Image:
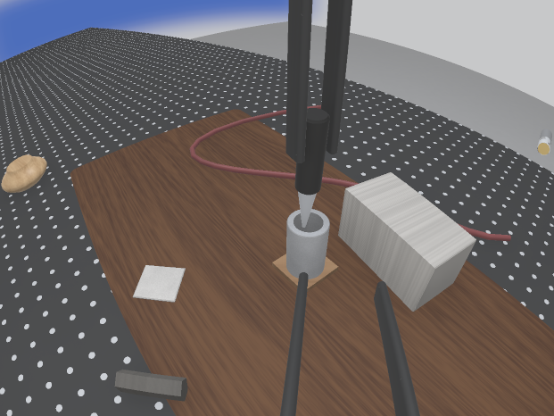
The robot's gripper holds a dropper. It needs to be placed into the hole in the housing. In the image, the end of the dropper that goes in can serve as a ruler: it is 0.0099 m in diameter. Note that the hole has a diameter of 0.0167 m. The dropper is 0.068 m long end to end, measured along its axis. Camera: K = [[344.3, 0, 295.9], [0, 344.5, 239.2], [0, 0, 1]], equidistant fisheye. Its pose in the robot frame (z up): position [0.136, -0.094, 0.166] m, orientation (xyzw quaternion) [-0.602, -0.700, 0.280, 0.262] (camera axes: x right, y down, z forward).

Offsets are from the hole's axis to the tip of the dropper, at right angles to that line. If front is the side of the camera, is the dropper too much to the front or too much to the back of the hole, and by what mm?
Too much to the front, 5.1 mm.

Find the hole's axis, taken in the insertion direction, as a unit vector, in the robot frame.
[0.00, 0.00, -1.00]

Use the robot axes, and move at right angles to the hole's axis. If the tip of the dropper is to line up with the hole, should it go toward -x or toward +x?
-x

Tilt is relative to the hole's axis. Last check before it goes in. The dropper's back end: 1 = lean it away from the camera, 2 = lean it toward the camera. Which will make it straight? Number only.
1

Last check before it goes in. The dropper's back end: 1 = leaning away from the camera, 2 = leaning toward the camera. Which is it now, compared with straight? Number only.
2

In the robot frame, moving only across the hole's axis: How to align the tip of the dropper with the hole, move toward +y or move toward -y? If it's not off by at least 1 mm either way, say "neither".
+y

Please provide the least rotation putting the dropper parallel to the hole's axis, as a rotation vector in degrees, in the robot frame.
[2, -5, 0]

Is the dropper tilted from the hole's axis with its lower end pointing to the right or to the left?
left

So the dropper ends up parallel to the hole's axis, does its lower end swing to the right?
yes

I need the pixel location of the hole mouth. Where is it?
x=308, y=221

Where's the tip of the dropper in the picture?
x=303, y=226

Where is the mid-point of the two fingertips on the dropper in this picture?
x=311, y=153

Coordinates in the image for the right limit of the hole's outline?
x=323, y=222

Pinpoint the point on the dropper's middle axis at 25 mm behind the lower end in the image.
x=307, y=191

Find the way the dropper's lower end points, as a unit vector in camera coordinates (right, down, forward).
[-0.05, 0.64, 0.77]

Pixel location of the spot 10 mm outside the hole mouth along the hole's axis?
x=309, y=207

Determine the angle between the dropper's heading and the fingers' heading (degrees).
5°

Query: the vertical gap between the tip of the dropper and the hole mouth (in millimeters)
1.3 mm

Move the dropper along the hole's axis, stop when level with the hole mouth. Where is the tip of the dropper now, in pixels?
x=303, y=227
